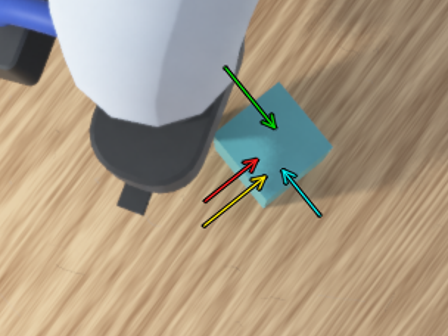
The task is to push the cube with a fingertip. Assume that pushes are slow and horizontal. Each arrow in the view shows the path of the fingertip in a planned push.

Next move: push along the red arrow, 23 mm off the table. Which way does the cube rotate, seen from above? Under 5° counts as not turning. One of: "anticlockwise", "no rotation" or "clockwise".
no rotation
